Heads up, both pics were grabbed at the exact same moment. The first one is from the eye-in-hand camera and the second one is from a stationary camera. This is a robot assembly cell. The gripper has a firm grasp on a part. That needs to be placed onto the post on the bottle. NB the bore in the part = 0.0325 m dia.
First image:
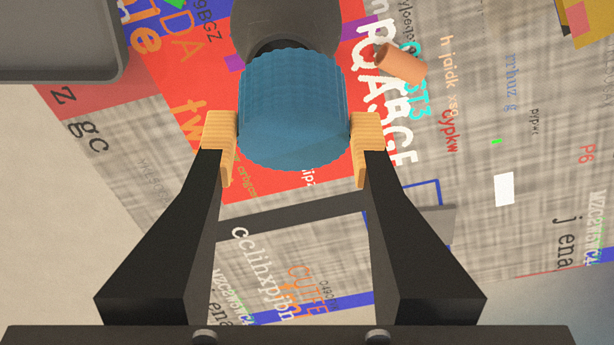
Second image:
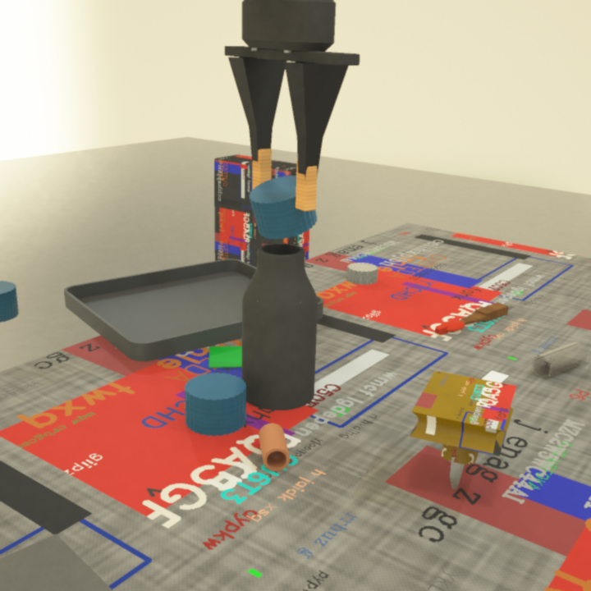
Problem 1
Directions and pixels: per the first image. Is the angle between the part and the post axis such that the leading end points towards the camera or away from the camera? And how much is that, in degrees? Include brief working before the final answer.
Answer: If it were straight, the part would be seen about 31° from end-on
It's seen about 50° from end-on
Its back end leans 50 - 31 = 19° away from the camera, so its leading end points towards the camera
So: 19° towards
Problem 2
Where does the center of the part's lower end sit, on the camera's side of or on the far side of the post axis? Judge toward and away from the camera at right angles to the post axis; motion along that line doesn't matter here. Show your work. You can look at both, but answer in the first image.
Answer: The first image: leading end at (292, 85), post at (284, 68)
The second image: leading end at (287, 224), post at (281, 249)
Let g be the gap along the axis, d the offset away from the first image's camera, and s the offset to the right in the first image
s ≈ 3.0 mm
In the first image it looks 5.8 mm out along the axis: 0.49 g + 0.87 d - 0.01 s = 5.8
In the second image it looks 15.9 mm out along the axis: 0.96 g - 0.15 d - 0.23 s = 15.9
Solving: g = 16.8 mm, d = -2.8 mm
So: Camera's side
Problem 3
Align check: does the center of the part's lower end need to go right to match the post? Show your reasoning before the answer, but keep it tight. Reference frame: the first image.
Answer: Leading end at (292, 85), post at (284, 68)
Gap along the axis ≈ 16.8 mm
Pushed straight on, it lands at (292, 63)
Its miss has a component of 7.8 px right
Scale that way ≈ 2.59 px/mm
Offset = 7.8 / 2.59 = 3.0 mm
So: No
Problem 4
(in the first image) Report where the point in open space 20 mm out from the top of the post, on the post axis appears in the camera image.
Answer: (283, 96)
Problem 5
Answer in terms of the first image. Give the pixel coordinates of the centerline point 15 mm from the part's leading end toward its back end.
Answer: (293, 119)
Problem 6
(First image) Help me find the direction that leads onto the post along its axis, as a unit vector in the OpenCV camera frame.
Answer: [-0.02, -0.65, 0.76]
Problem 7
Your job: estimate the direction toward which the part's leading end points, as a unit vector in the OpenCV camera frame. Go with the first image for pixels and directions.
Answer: [-0.04, -0.86, 0.51]
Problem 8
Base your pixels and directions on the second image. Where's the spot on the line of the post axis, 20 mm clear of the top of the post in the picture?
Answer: (281, 218)
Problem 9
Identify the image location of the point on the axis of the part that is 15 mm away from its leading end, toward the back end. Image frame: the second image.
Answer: (282, 203)
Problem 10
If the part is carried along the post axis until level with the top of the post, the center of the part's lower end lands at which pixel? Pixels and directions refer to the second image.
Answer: (287, 249)
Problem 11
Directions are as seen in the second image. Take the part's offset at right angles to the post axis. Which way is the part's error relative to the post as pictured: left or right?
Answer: Right
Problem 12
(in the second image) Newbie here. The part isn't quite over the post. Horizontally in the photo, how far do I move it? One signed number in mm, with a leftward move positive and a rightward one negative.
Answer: +3.9 mm
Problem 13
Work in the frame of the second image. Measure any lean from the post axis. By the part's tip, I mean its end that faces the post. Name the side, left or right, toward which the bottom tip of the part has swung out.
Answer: right
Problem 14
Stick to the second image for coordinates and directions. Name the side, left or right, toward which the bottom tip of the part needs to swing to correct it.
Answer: left
